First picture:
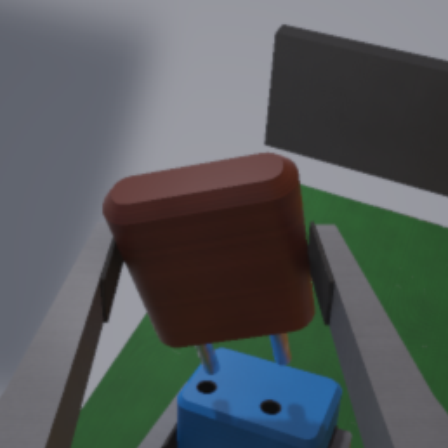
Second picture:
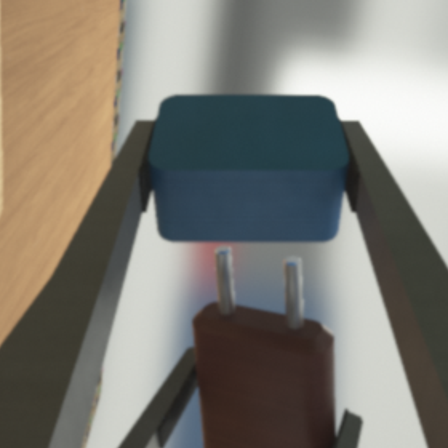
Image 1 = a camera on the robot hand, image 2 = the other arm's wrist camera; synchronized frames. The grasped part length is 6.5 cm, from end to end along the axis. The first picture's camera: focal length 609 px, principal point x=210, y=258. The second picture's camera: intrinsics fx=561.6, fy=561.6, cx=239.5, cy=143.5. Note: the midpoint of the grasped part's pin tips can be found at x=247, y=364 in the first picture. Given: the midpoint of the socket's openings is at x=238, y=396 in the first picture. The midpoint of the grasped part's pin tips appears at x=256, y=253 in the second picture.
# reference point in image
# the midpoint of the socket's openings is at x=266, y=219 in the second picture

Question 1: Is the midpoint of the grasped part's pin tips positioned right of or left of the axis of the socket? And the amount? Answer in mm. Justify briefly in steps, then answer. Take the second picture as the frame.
Tip at x=256, y=253, socket at x=266, y=219
Gap along the axis ≈ 12.0 mm
Pushed straight in, it lands at x=257, y=218
Its miss has a component of 9.4 px left
Scale that way ≈ 4.23 px/mm
Offset = 9.4 / 4.23 = 2.2 mm
Answer: 2.2 mm left

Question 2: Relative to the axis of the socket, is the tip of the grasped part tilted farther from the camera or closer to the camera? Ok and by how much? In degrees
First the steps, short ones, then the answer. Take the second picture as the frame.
Tip at x=256, y=253
50 mm back along its center line: x=265, y=421
If it were straight, that would be at x=253, y=367
The difference has a component of 59.7 px closer to the camera
At about 3.31 px/mm, that's 59.7 / 3.31 = 18.0 mm
Its tail end leans asin(18.0 / 50) = 21° that way, so its tip points farther from the camera
Answer: 21° farther

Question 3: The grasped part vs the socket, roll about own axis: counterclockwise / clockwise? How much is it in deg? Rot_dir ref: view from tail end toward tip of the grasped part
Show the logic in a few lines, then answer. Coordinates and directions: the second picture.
Across its tip, its midline runs from x=215, y=247 to x=300, y=260
Matched to the socket, that would run from x=210, y=256 to x=302, y=251
So it's rolled about 25° counterclockwise
Answer: 25° counterclockwise

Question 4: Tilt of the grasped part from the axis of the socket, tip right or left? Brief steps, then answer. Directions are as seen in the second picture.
Tip at x=256, y=253
50 mm back along its center line: x=265, y=421
If it were straight, that would be at x=253, y=367
The difference has a component of 13.7 px right
At about 3.49 px/mm, that's 13.7 / 3.49 = 3.9 mm
Its tail end leans asin(3.9 / 50) = 4° that way, so its tip points left
Answer: left
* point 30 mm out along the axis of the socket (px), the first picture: x=242, y=305
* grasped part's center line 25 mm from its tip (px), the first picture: x=231, y=306
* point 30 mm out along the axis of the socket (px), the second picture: x=263, y=300
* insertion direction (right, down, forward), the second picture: [0.00, -0.80, -0.59]
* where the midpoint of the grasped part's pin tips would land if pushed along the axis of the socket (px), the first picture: x=245, y=398
